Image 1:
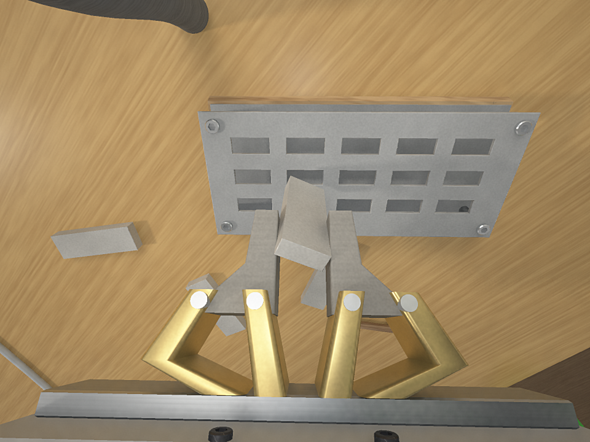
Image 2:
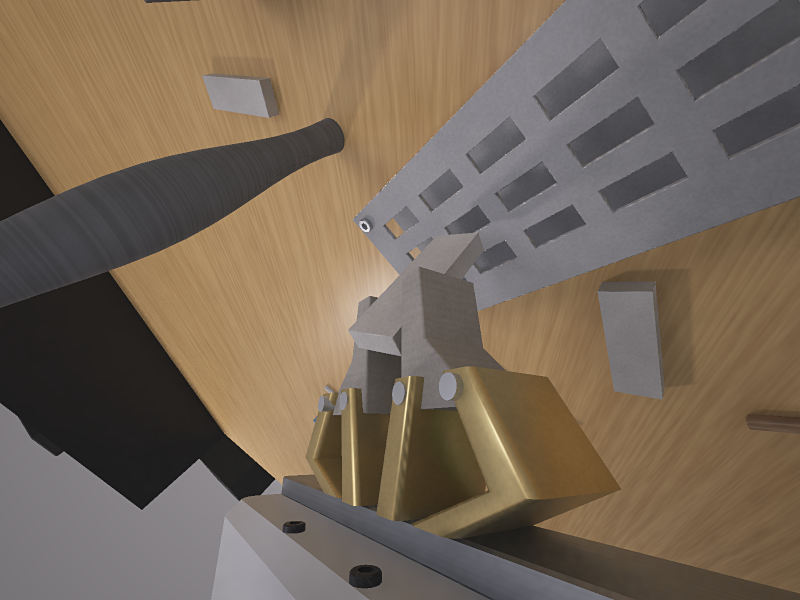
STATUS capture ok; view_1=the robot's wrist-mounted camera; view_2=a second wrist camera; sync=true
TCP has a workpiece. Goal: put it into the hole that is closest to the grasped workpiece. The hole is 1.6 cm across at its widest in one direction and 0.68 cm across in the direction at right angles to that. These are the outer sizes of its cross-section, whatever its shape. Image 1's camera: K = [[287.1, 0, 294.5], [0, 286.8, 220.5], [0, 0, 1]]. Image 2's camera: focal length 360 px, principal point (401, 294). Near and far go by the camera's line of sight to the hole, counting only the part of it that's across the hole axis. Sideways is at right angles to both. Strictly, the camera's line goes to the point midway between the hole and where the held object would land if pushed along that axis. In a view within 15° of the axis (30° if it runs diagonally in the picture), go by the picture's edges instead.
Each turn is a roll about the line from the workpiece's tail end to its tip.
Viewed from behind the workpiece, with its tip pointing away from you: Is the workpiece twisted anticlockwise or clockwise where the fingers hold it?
Clockwise
